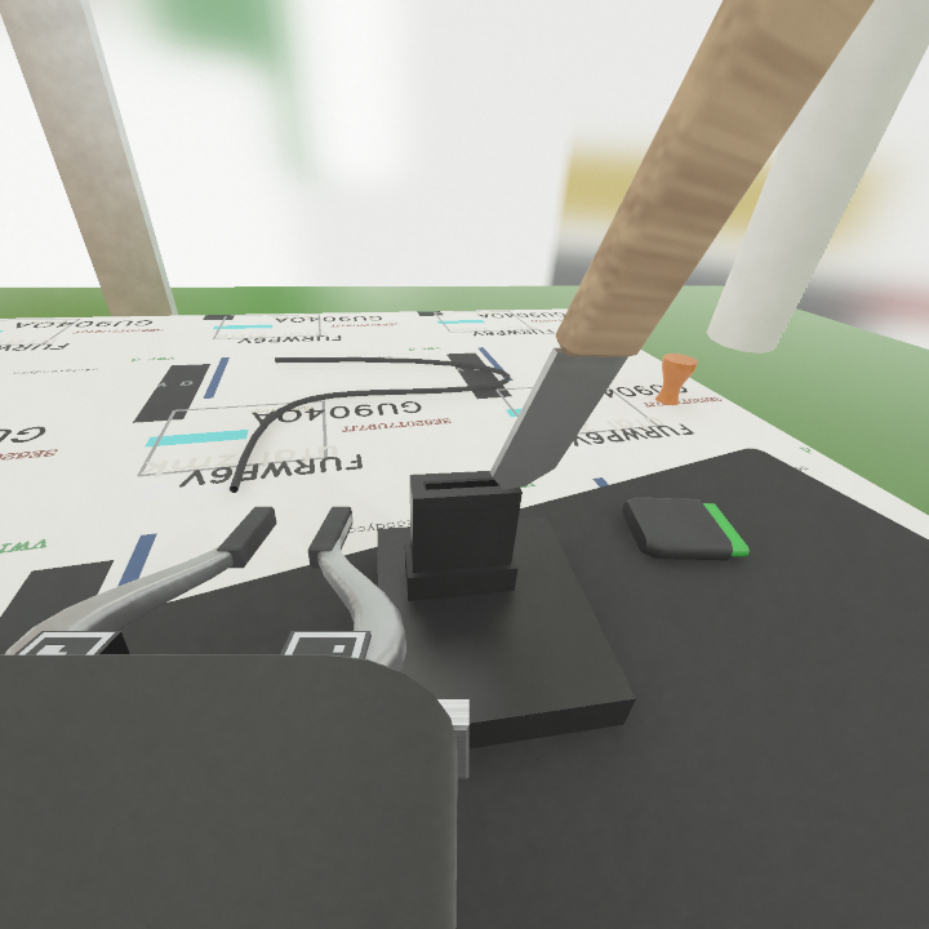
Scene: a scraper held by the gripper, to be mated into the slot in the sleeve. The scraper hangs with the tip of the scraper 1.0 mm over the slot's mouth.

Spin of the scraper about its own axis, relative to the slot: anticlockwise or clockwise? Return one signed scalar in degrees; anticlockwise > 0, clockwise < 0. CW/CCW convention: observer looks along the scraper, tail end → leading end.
+16

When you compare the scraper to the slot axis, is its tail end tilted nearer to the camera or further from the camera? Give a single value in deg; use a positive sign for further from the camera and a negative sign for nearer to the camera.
-11

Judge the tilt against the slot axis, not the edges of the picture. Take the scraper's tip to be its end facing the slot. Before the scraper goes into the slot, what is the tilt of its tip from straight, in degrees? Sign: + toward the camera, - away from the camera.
-11°

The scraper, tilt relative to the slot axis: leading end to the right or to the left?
Left

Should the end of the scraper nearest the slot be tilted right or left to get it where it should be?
right

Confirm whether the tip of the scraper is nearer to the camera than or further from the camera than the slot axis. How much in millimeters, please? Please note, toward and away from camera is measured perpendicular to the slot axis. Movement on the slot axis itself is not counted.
Nearer, 0.3 mm
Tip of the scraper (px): (513, 486)
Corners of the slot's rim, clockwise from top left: (425, 482), (501, 478), (504, 484), (426, 488)
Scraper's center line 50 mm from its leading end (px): (590, 355)
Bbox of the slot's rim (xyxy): [425, 478, 504, 488]
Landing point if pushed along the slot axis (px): (513, 489)
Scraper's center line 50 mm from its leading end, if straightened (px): (536, 328)
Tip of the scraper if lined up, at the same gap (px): (465, 480)
